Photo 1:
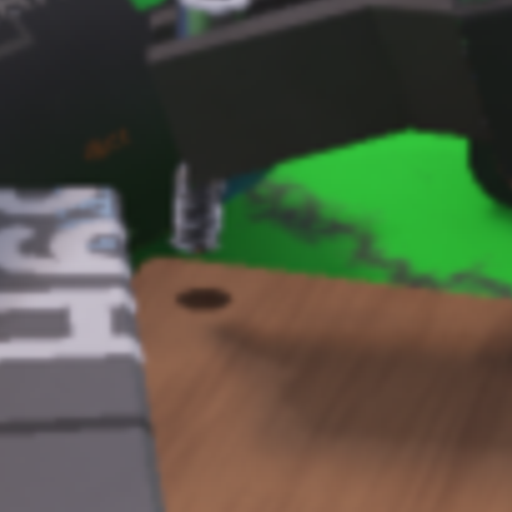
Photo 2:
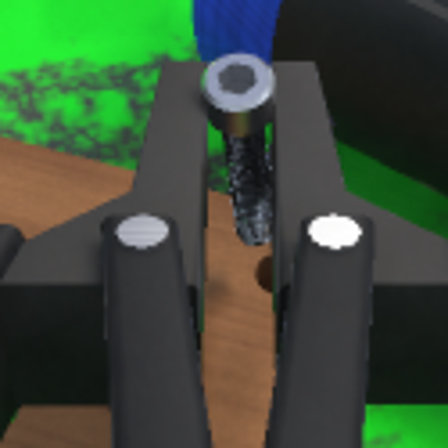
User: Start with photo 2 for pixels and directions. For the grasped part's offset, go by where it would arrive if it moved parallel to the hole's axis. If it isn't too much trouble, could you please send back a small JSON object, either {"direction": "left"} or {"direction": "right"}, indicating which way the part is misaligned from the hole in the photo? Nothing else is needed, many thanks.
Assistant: {"direction": "left"}
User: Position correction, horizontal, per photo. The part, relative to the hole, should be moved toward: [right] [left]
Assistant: Right
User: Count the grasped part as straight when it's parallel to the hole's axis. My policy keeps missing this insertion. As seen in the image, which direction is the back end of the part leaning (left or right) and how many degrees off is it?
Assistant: Left, 4 degrees
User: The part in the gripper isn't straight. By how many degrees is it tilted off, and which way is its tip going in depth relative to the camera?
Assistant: 3°, tip away from the camera
